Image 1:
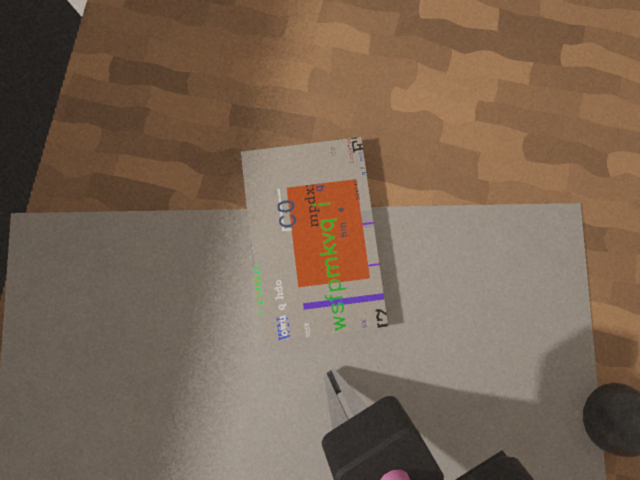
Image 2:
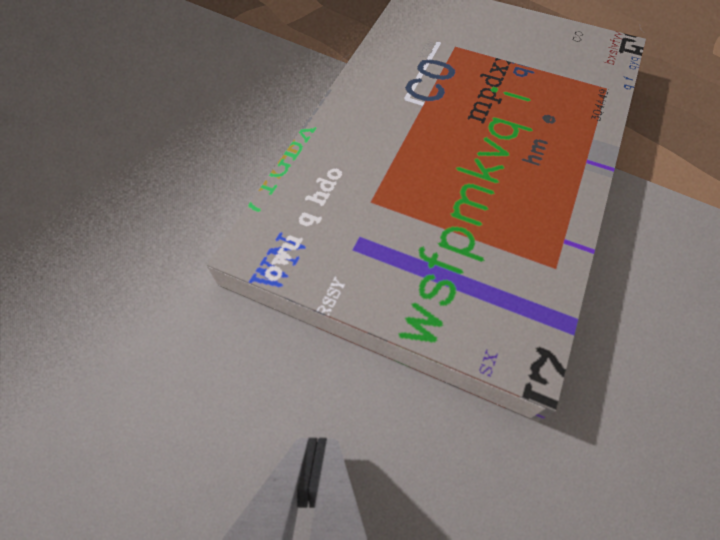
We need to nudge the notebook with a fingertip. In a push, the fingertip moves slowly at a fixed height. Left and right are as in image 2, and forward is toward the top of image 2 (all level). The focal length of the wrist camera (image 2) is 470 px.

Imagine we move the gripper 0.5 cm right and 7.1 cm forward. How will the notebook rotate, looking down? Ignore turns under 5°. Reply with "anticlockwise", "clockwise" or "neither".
clockwise

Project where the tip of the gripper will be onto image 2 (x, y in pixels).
(343, 196)

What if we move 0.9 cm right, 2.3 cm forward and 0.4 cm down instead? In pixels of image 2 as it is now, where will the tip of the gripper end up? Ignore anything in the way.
(357, 354)

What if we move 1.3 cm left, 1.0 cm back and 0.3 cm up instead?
(254, 491)

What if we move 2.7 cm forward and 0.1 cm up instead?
(322, 333)
